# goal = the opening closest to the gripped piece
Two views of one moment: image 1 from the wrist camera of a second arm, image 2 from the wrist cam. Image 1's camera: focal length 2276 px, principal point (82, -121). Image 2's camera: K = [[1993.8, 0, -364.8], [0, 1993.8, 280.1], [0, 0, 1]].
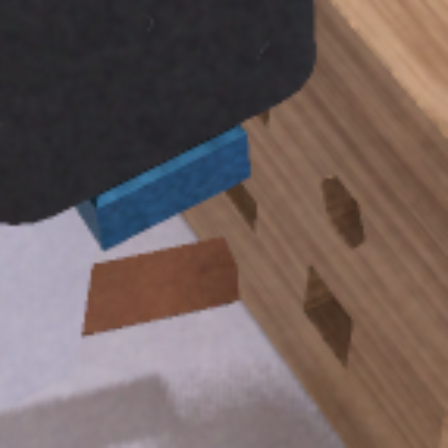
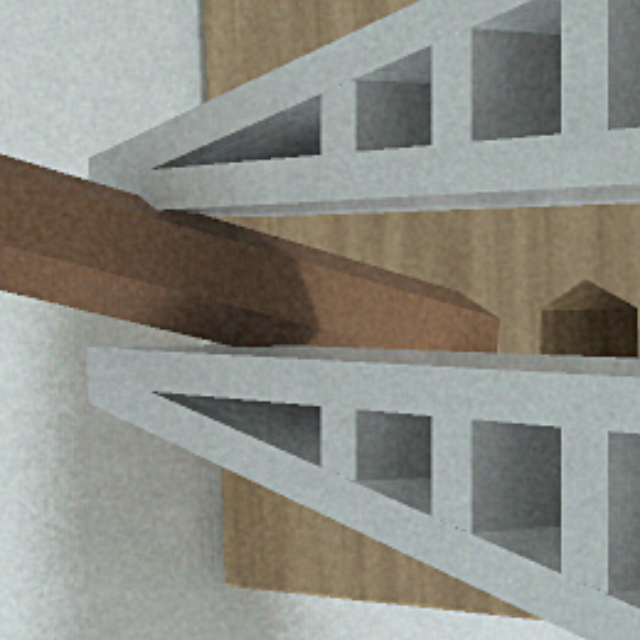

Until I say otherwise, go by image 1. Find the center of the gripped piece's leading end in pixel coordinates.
(226, 270)
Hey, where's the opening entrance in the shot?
(342, 211)
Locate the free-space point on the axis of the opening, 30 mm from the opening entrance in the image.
(134, 299)
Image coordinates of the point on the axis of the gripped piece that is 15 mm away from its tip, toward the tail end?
(112, 295)
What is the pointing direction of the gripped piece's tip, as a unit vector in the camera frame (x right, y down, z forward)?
[0.95, -0.15, 0.27]
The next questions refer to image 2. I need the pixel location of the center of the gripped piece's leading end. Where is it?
(453, 344)
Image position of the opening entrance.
(587, 339)
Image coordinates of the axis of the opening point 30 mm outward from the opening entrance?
(375, 347)
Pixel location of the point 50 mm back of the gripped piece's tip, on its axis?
(59, 238)
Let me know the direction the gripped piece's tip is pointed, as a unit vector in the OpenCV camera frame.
[0.79, 0.17, 0.59]
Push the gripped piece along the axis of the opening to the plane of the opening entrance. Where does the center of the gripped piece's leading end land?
(567, 340)
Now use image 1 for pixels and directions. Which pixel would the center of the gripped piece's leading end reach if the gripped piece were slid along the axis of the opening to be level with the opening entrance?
(341, 221)
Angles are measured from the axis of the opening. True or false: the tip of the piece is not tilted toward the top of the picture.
True
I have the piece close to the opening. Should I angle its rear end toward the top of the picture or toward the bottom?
Bottom
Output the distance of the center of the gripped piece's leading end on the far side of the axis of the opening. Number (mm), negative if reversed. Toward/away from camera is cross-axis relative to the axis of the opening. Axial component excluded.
1.5
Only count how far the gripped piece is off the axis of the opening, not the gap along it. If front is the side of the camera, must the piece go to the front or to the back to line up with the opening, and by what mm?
To the front, 1.5 mm.
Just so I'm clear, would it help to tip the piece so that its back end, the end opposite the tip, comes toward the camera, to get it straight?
Yes
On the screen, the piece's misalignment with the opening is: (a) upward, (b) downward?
(b) downward
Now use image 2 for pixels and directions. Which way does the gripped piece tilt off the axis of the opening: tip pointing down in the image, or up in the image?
down
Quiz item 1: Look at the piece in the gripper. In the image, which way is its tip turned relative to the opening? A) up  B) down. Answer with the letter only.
B
